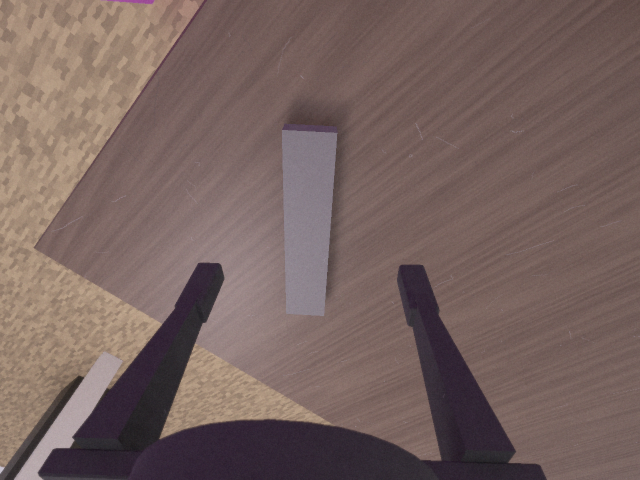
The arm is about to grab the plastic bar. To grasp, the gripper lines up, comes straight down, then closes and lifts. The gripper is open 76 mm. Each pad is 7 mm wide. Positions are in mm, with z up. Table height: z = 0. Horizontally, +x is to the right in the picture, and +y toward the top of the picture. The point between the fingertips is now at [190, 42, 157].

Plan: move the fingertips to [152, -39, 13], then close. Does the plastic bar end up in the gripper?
No.

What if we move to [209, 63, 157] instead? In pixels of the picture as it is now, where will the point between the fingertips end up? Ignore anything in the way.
[355, 231]

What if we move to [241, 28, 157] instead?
[421, 298]

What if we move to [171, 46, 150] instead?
[266, 253]

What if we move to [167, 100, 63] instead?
[277, 87]
